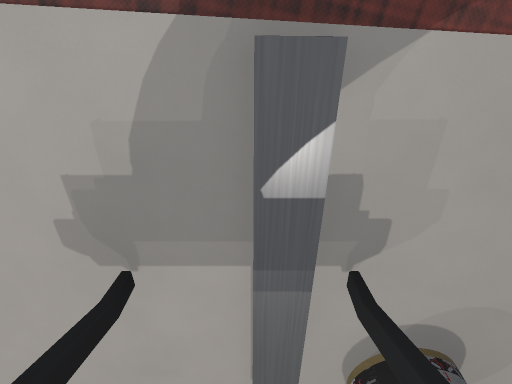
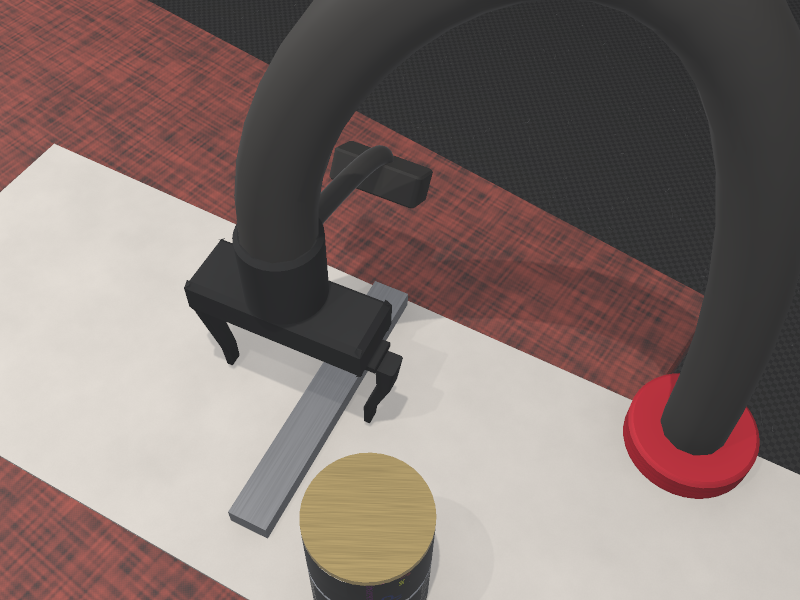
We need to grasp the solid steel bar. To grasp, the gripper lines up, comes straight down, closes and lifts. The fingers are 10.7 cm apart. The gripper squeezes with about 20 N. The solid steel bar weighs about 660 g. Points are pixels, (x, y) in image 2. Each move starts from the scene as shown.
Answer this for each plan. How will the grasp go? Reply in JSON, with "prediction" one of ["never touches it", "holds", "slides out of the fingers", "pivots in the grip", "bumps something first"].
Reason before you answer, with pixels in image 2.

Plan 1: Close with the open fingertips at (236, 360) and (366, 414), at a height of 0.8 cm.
Way in: clear.
The fingers overlap it by 0.6 cm from their tips.
Width at the pads: 2.8 cm
Once gripped, the pads press on it head-on.
Weight: about 660 g
Center of mass: (326, 398), 0.0 cm horizontally from the middle of where it's gripped
The pads can hold that.
Answer: {"prediction": "holds"}

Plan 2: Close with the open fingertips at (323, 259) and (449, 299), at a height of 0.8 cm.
Way in: clear.
Between the pads: nothing. They close 0.3 cm to the side of it.
Answer: {"prediction": "never touches it"}
